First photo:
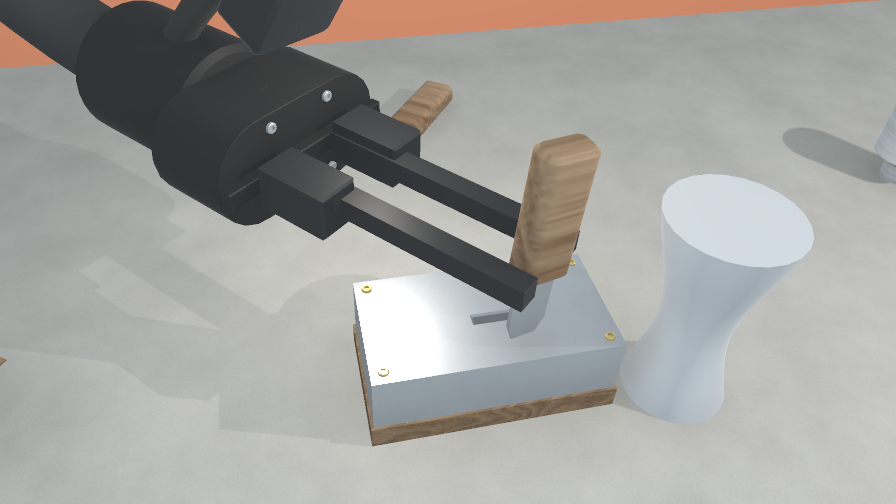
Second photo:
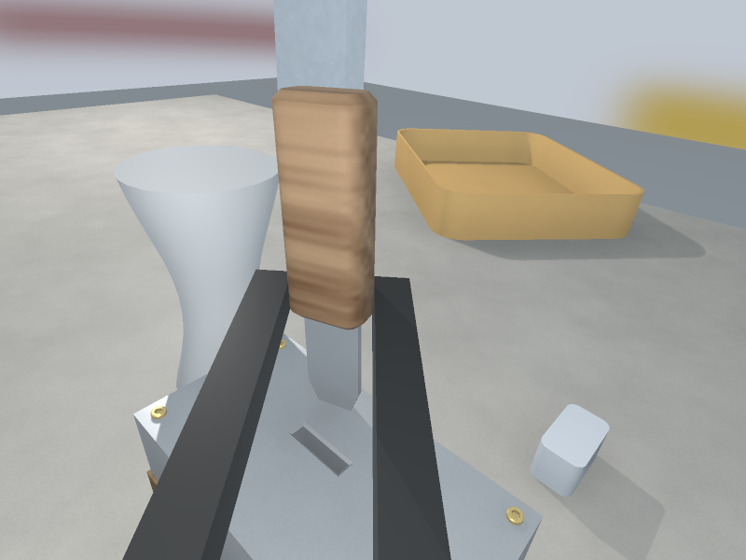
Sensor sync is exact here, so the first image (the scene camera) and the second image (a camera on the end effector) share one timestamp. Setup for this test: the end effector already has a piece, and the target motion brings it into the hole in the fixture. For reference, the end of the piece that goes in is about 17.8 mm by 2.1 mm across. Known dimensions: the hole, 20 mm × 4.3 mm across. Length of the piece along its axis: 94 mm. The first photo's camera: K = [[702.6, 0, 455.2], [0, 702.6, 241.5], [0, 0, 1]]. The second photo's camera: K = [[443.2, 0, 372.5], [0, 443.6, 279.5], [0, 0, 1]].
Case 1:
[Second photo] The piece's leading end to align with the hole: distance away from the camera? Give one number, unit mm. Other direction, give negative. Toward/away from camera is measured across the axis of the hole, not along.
-14.8

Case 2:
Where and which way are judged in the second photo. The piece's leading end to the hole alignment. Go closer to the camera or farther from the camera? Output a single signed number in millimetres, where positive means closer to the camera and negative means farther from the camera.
14.8

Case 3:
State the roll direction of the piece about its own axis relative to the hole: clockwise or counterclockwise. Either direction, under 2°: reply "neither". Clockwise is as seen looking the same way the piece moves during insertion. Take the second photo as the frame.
Counterclockwise

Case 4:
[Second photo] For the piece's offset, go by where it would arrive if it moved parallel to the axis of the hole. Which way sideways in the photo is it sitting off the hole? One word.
right

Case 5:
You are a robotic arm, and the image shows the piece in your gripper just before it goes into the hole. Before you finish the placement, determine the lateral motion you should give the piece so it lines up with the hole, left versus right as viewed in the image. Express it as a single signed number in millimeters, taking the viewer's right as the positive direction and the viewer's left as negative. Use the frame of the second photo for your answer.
-4.6 mm

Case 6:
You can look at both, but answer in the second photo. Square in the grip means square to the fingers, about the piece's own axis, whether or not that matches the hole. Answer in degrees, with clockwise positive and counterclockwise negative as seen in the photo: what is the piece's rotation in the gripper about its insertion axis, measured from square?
+26°

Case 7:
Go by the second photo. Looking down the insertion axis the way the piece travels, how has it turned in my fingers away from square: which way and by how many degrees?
Clockwise, 26 degrees

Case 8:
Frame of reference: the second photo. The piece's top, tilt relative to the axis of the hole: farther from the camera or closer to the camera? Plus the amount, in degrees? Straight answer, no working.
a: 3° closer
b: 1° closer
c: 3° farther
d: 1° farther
c

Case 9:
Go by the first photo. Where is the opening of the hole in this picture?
(495, 316)

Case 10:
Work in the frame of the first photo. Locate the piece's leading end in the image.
(522, 333)

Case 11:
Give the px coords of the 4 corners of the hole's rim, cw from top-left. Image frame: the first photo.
(472, 316), (516, 309), (519, 316), (474, 323)

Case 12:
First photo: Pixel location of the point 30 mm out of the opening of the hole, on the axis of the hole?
(501, 265)

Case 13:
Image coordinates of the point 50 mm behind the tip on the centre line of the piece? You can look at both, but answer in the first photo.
(544, 243)

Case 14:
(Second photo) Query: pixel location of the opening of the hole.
(319, 447)

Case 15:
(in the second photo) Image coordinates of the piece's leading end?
(335, 403)

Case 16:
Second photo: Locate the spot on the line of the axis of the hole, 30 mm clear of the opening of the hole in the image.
(319, 371)

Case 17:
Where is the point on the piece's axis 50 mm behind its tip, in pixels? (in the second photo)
(330, 265)

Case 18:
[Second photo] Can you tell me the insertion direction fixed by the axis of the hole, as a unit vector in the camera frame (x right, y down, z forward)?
[-0.06, 0.85, 0.52]

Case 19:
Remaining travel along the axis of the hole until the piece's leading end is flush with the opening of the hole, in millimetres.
2.1 mm

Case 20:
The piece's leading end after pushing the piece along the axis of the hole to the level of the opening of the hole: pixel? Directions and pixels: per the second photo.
(334, 408)

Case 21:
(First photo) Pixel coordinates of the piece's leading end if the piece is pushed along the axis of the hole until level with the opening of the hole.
(521, 337)

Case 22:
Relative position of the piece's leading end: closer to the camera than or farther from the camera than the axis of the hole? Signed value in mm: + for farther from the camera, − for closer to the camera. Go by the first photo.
-9.6
